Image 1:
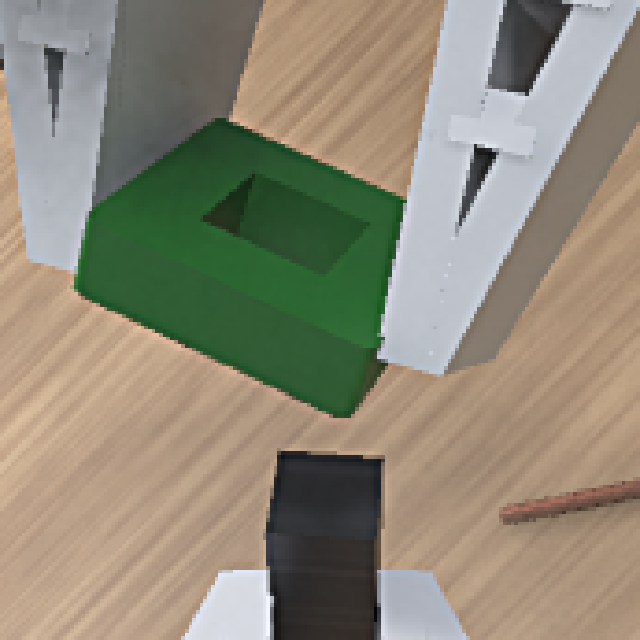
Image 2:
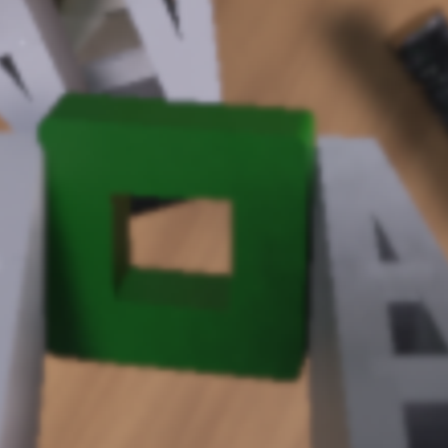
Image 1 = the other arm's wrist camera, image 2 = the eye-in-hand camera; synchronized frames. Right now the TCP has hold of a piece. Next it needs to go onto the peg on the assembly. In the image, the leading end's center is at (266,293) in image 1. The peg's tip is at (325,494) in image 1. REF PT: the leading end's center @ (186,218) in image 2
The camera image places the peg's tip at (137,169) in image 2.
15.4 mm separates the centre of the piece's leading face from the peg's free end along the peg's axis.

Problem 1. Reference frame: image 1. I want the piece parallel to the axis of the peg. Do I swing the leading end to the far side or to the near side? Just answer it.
Far side

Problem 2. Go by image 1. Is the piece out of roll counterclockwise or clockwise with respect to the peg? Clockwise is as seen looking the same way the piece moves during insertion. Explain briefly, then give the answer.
Across its leading end, its midline runs from (139,234) to (397,354)
Matched to the peg, that would run from (124,253) to (405,331)
So it's rolled about 17° clockwise
=> Clockwise

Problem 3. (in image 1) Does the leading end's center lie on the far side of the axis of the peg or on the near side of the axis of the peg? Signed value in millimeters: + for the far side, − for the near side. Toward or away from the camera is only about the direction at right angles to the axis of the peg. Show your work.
Leading end at (266,293), peg at (325,494)
Gap along the axis ≈ 15.4 mm
Pushed straight on, it lands at (276,472)
Its miss has a component of 23.6 px to the far side
Scale that way ≈ 11.83 px/mm
Offset = 23.6 / 11.83 = 2.0 mm
=> 2.0

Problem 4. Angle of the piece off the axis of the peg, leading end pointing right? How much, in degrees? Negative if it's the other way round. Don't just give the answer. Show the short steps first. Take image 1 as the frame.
Leading end at (266,293)
10 mm back along its center line: (313,137)
If it were straight, that would be at (258,146)
The difference has a component of 55.1 px right
At about 19.28 px/mm, that's 55.1 / 19.28 = 2.9 mm
Its back end leans asin(2.9 / 10) = 17° that way, so its leading end points left
=> -17

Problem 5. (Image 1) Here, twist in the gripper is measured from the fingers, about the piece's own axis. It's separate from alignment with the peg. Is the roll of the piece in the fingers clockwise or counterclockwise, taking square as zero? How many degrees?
Counterclockwise, 2°
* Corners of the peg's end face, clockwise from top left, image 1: (278,450), (384,457), (376,540), (264,532)
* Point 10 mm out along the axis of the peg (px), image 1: (324,383)
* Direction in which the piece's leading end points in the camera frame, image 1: [-0.27, 0.77, 0.57]
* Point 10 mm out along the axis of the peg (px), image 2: (132,194)
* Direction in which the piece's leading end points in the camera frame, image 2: [0.20, -0.30, 0.94]
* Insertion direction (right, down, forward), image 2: [-0.01, -0.06, 1.00]
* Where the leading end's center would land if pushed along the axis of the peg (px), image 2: (186,176)
